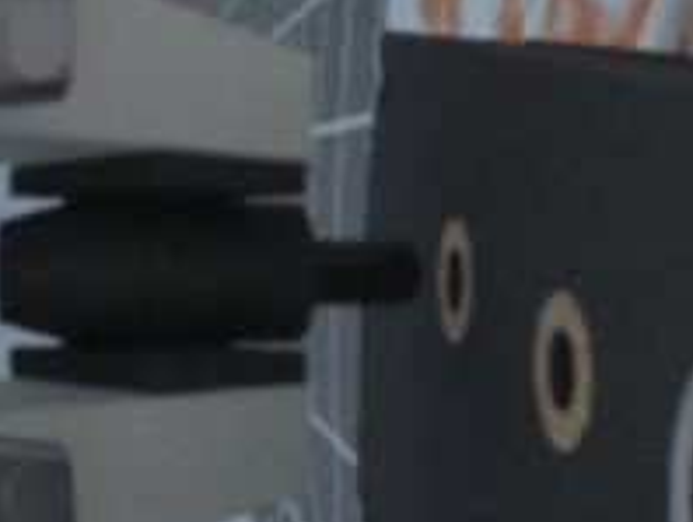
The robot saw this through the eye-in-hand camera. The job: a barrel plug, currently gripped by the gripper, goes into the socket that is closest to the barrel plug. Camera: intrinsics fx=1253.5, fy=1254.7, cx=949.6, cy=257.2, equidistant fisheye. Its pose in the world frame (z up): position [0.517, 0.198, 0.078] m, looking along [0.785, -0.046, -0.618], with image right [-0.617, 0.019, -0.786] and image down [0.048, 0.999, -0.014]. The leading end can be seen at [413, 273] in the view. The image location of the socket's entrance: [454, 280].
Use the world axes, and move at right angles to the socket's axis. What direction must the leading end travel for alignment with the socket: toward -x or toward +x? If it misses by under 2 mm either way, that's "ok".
ok
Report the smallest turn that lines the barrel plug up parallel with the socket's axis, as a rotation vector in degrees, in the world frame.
[1, 11, 0]
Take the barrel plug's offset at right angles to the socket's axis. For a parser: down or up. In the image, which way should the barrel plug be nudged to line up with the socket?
down
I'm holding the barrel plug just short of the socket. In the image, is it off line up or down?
up
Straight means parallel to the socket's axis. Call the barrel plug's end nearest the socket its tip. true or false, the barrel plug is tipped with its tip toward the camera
false
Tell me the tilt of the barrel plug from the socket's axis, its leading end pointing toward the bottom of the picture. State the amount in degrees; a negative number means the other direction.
-0.5
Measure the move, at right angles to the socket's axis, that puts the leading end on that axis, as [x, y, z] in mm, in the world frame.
[0.4, 0.6, 0.0]
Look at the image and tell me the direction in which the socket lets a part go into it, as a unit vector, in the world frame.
[0.00, 0.00, -1.00]
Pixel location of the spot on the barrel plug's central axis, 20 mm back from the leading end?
[189, 272]
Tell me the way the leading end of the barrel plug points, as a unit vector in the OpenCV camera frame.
[0.65, 0.01, 0.76]
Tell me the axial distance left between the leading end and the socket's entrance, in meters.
0.0038
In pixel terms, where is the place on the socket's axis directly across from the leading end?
[412, 280]
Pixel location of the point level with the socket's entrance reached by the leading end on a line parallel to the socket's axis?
[455, 273]
